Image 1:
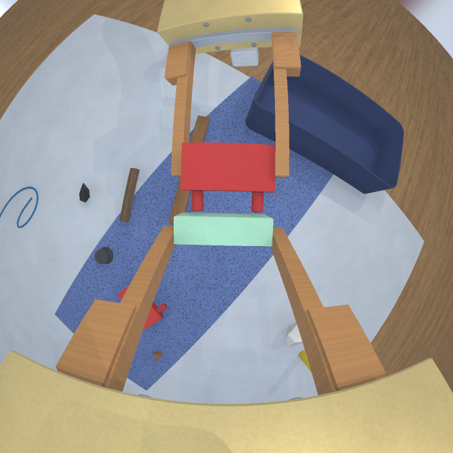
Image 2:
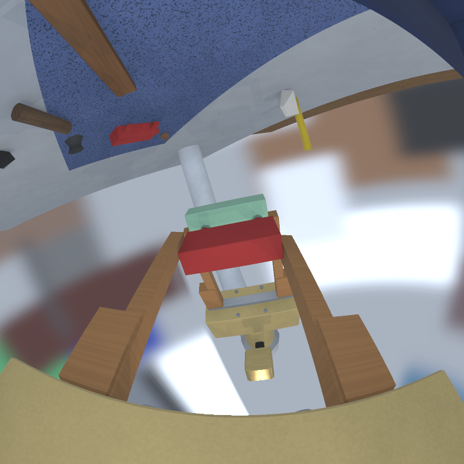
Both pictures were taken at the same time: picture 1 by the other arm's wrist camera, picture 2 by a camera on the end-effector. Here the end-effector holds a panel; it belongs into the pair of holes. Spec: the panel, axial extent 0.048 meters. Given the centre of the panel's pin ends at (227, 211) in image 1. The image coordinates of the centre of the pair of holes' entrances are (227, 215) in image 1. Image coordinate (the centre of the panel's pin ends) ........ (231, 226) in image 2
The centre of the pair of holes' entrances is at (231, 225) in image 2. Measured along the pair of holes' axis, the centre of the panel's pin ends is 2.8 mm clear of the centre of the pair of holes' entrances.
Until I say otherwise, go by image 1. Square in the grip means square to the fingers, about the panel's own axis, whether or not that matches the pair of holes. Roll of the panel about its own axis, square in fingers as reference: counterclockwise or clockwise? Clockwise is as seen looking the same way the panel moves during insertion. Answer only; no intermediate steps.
counterclockwise
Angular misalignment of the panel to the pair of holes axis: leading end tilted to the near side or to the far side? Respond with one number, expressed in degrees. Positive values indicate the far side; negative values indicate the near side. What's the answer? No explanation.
0
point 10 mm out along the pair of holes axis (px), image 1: (227, 201)
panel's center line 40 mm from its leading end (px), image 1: (228, 156)
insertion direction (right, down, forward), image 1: [-0.02, 0.99, 0.15]
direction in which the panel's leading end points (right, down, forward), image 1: [-0.02, 0.99, 0.15]
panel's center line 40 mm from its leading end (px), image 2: (230, 250)
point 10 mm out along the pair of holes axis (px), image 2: (231, 230)
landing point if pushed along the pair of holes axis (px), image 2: (231, 225)
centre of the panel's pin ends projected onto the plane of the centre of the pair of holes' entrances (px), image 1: (227, 215)
